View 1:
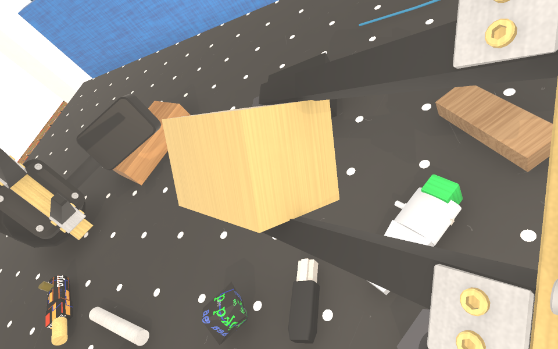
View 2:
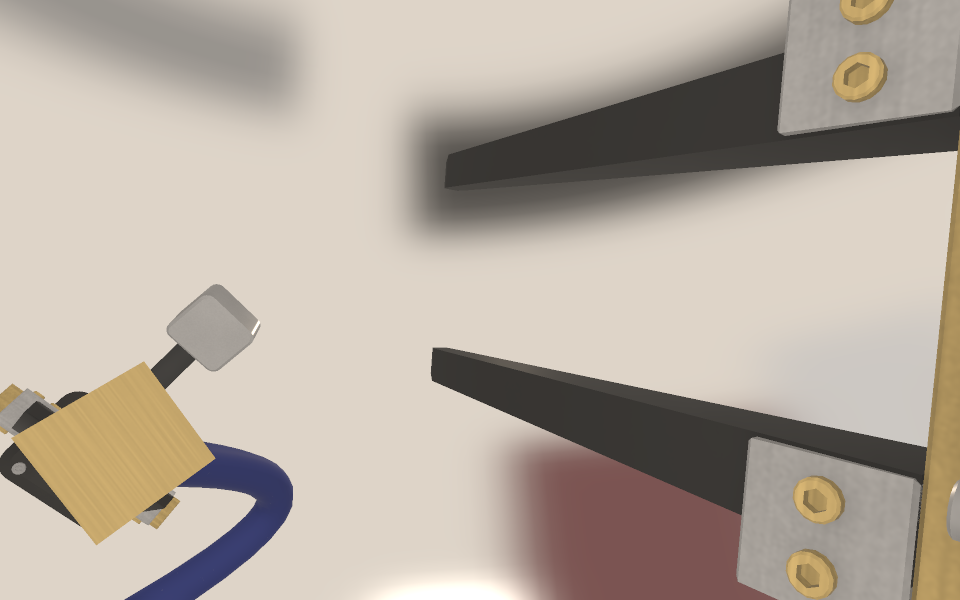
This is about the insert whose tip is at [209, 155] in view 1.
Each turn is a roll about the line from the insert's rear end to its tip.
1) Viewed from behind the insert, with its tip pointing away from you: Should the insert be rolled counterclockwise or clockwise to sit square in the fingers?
clockwise

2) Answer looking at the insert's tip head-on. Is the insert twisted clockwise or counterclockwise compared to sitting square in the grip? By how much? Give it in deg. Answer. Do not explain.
clockwise, 15.4 degrees

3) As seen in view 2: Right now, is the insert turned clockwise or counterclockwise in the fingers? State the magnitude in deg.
clockwise, 15.4 degrees

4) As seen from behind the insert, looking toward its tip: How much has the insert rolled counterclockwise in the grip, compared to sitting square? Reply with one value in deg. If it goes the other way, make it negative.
+15.4

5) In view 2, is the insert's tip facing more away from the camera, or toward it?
toward
